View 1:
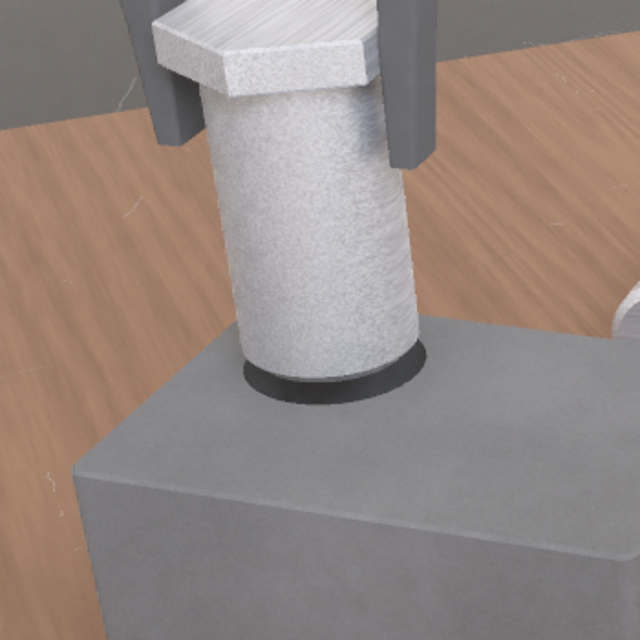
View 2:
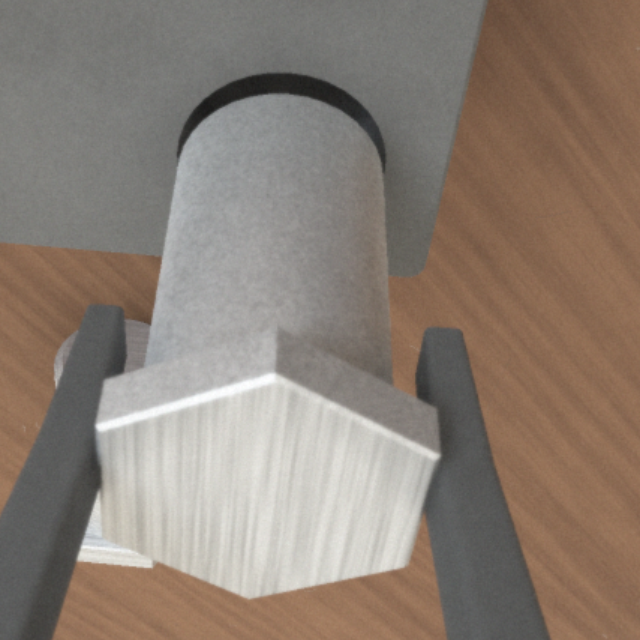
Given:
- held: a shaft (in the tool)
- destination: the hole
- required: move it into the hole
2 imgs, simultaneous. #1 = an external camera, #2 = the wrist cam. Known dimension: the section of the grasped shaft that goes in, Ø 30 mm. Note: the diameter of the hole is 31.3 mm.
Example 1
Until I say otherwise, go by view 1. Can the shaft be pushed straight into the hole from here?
Yes. It's lined up and straight, so push it straight in.
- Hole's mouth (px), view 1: (335, 361)
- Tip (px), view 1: (332, 347)
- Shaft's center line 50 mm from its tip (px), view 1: (294, 65)
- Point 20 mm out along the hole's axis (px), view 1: (321, 255)
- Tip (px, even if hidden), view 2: (279, 172)
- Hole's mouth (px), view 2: (280, 162)
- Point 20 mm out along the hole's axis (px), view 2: (274, 251)
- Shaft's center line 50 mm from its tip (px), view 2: (264, 437)
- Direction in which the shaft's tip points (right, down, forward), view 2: [0.08, -0.70, 0.71]
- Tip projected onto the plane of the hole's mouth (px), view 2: (280, 160)
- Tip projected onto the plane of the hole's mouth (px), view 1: (334, 362)

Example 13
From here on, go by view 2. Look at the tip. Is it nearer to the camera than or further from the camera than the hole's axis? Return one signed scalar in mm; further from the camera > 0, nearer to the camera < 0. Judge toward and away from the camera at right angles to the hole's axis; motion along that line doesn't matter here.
-0.4
